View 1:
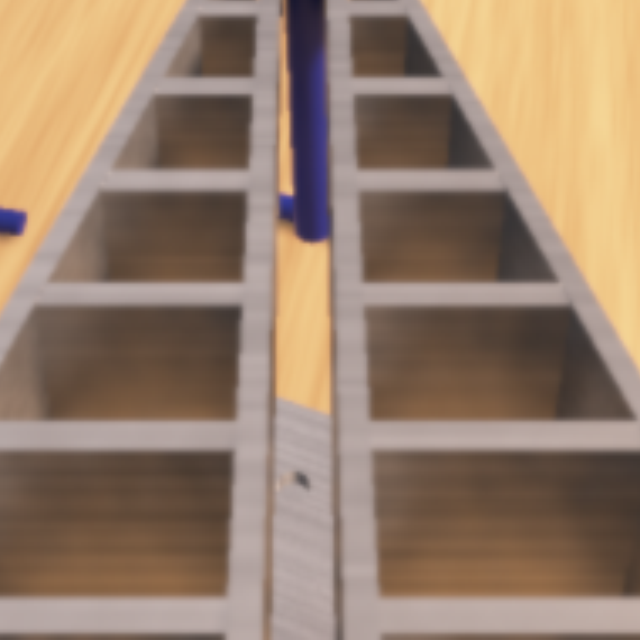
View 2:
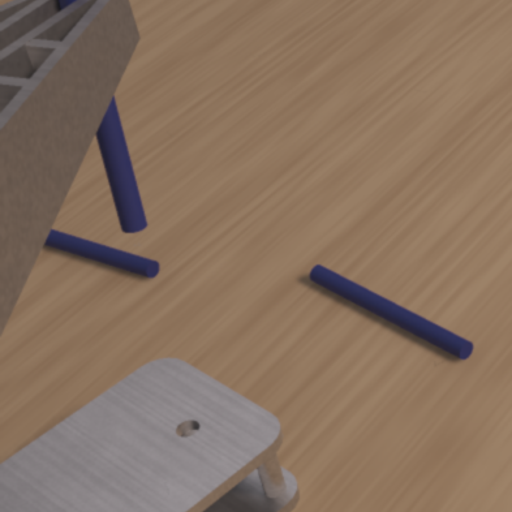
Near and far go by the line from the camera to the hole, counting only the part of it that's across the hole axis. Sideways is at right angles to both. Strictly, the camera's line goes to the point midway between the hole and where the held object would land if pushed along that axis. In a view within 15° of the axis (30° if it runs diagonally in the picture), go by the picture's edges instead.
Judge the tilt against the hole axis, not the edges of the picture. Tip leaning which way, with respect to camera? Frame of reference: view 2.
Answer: Toward the camera.

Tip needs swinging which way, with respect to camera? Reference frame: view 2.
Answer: Away from the camera.

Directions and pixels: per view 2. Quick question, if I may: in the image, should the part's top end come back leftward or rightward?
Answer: It should come back 3° leftward.

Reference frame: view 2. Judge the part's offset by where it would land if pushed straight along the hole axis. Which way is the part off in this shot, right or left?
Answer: It's off to the right.

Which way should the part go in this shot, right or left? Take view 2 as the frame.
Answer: It should go left.

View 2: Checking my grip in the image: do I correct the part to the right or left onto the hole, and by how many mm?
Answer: Left, 3.0 mm
